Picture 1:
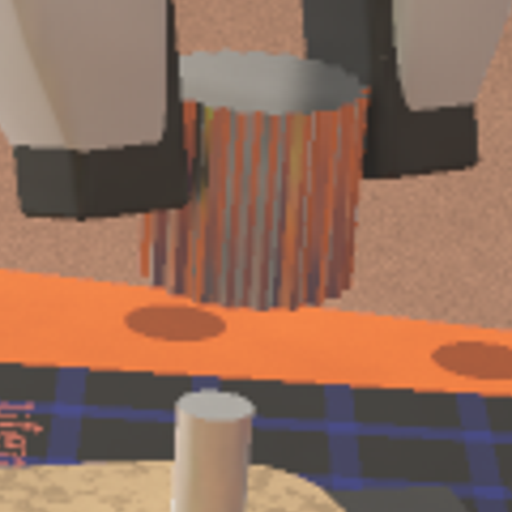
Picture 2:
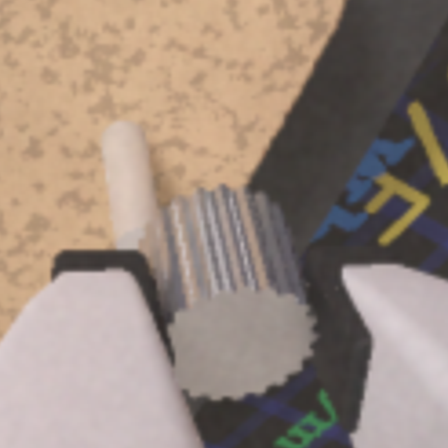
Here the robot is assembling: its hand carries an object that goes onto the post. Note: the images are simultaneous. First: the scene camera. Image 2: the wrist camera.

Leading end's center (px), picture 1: (245, 273)
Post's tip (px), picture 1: (215, 405)
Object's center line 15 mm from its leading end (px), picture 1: (257, 92)
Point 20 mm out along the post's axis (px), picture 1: (232, 163)
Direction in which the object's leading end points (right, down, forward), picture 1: [-0.08, 0.87, 0.49]
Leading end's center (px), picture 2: (214, 243)
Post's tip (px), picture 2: (140, 245)
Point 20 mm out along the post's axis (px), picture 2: (160, 368)
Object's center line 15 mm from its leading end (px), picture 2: (235, 339)
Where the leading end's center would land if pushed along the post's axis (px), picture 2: (204, 199)
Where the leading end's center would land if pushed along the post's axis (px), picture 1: (238, 361)
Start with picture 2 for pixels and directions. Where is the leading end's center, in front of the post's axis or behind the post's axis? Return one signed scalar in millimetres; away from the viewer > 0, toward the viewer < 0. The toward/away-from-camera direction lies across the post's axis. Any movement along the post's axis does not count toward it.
-5.3
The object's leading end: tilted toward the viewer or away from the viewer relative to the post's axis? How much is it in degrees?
Away, 0.1°
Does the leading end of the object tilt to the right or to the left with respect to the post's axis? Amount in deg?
Right, 0.2°
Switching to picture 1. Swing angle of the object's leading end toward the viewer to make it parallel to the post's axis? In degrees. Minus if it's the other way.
0.1
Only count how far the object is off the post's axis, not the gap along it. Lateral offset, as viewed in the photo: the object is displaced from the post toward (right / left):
Right
